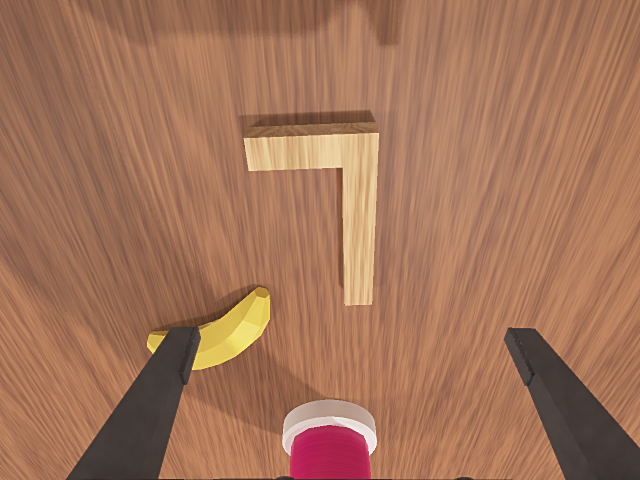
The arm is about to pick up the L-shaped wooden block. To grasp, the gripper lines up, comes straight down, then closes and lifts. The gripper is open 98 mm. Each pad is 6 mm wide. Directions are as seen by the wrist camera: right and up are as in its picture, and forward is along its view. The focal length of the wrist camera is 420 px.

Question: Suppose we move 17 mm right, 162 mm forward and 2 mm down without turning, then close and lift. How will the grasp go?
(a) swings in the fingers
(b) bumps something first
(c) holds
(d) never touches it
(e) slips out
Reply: c

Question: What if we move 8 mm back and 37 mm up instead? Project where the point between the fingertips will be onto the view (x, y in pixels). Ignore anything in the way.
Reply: [354, 215]

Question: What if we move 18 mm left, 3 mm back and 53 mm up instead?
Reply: [297, 164]
